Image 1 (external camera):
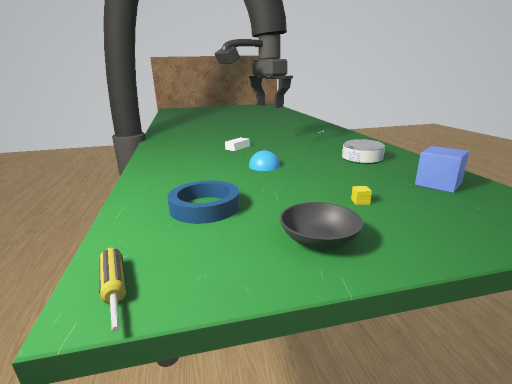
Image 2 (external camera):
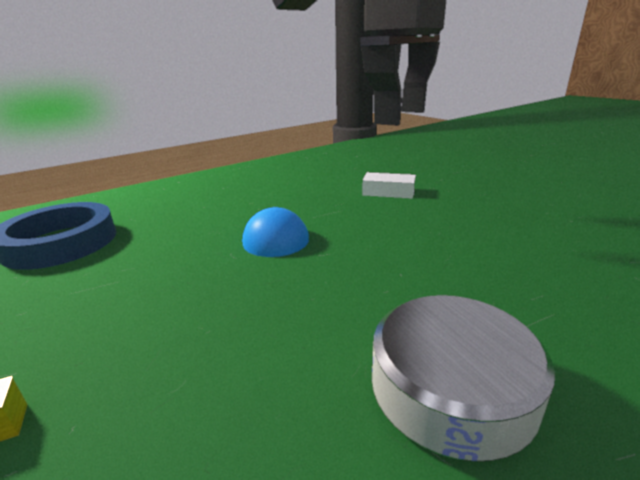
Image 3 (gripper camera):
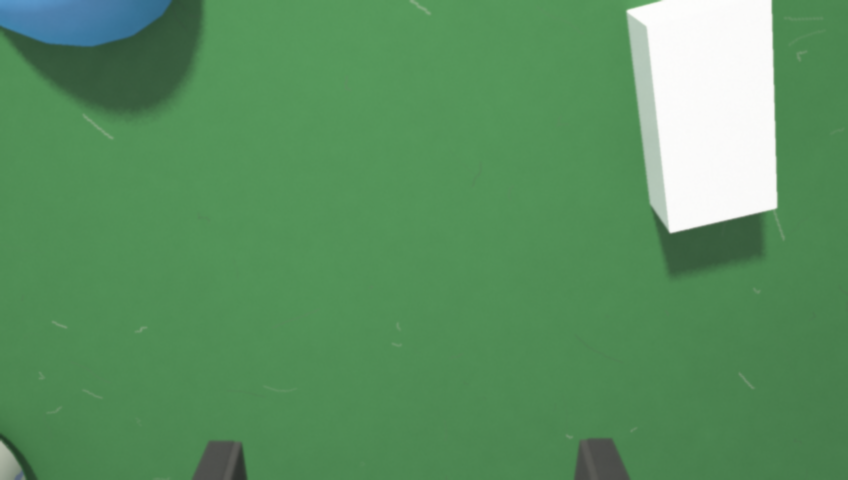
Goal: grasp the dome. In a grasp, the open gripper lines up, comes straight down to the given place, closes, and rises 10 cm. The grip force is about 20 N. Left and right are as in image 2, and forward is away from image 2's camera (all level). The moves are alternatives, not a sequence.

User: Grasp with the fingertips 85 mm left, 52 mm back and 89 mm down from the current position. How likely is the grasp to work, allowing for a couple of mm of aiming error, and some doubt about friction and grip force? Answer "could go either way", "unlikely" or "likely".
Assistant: unlikely

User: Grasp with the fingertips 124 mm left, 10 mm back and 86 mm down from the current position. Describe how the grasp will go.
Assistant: A finger hits the dome on the way in.

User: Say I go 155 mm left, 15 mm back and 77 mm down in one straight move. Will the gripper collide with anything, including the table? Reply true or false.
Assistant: false
